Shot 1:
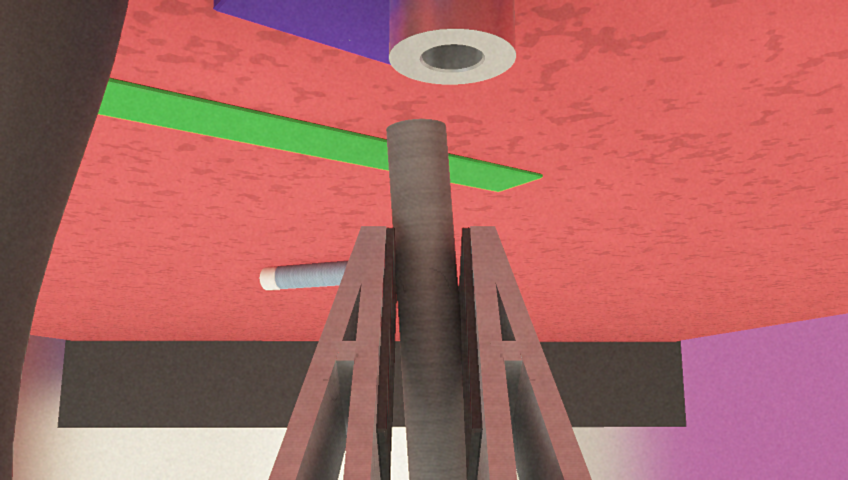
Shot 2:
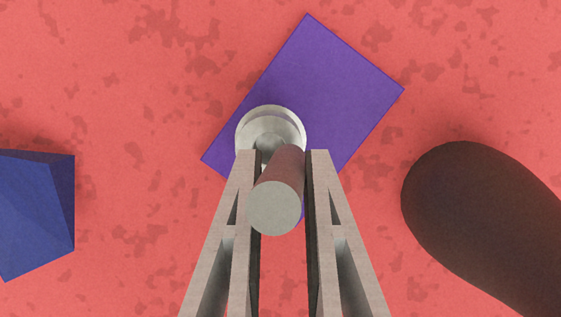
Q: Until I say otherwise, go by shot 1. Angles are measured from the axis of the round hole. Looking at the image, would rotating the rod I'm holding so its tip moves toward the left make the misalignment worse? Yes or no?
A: Yes

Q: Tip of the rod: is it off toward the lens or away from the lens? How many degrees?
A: Toward the lens, 3°

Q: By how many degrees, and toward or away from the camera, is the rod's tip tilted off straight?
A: 3 degrees, toward the camera.

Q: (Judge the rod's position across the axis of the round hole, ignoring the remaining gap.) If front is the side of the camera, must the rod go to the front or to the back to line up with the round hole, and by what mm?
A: To the back, 1.1 mm.

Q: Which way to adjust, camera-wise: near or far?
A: Far.

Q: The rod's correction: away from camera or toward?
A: Away from the camera.

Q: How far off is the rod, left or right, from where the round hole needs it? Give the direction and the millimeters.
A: 6.9 mm left

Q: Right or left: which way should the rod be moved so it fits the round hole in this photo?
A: right

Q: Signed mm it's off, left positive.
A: 6.9 mm
